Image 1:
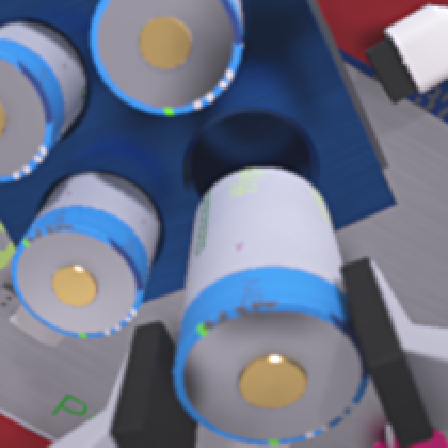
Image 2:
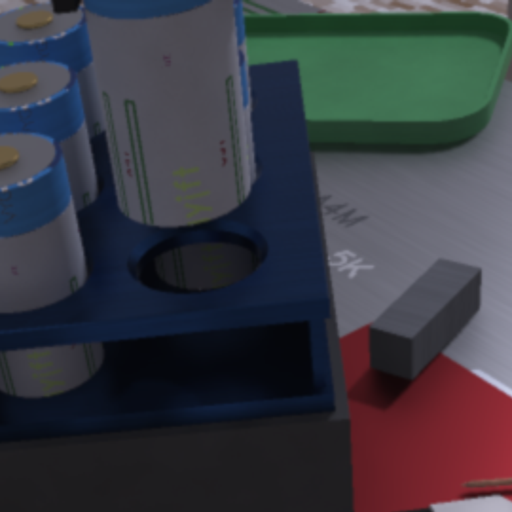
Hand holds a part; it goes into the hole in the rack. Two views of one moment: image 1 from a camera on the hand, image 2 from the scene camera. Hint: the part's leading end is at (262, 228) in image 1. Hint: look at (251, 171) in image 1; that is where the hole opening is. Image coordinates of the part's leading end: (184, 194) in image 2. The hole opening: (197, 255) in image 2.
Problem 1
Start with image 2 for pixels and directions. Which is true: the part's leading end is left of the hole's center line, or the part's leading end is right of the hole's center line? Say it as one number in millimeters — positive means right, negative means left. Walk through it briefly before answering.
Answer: Leading end at (184, 194), hole at (197, 255)
Gap along the axis ≈ 21.3 mm
Pushed straight in, it lands at (194, 269)
Its miss has a component of 4.4 px left
Scale that way ≈ 3.82 px/mm
Offset = 4.4 / 3.82 = 1.2 mm
=> -1.2

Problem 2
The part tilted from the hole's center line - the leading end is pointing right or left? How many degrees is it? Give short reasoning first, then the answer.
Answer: Leading end at (184, 194)
30 mm back along its center line: (168, 74)
If it were straight, that would be at (168, 74)
The difference has a component of 0.0 px right
At about 4.33 px/mm, that's 0.0 / 4.33 = 0.0 mm
Its tail end leans asin(0.0 / 30) = 0° that way
=> 0°

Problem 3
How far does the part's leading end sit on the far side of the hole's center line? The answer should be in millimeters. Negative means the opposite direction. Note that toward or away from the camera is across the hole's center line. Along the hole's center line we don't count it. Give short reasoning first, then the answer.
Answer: Image 2: leading end at (184, 194), hole at (197, 255)
Image 1: leading end at (262, 228), hole at (251, 171)
Let g be the gap along the axis, d the offset away from image 2's camera, and s the offset to the right in image 2
s ≈ -1.2 mm
In image 2 it looks 15.0 mm out along the axis: 0.87 g + 0.49 d = 15.0
In image 1 it looks 14.4 mm out along the axis: 0.37 g - 0.83 d - 0.41 s = 14.4
Solving: g = 21.3 mm, d = -7.3 mm
=> -7.3
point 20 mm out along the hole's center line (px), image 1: (252, 201)
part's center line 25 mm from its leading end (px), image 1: (265, 278)
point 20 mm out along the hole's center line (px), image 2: (187, 184)
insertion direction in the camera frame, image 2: [0.13, 0.72, 0.69]
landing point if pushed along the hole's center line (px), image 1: (259, 194)

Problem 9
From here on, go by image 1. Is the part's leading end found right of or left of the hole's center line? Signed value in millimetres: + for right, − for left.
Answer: +2.1
